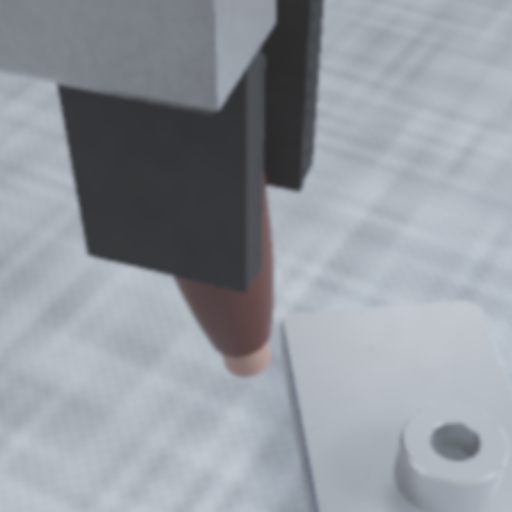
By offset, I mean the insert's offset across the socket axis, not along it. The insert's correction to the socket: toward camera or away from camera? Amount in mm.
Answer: Toward camera, 5.2 mm.
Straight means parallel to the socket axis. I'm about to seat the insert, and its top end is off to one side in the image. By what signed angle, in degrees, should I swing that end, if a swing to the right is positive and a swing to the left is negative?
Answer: 9°
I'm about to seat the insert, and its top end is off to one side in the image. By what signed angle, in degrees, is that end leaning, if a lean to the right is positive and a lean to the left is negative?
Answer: -9°
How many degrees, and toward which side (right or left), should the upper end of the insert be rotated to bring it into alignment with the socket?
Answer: 9° to the right
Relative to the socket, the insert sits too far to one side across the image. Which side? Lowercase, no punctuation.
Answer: left
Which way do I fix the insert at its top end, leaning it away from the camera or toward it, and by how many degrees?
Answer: Away from the camera, 5°
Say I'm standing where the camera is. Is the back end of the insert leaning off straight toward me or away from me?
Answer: Toward
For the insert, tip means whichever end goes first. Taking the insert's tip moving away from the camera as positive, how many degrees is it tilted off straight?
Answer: 5°
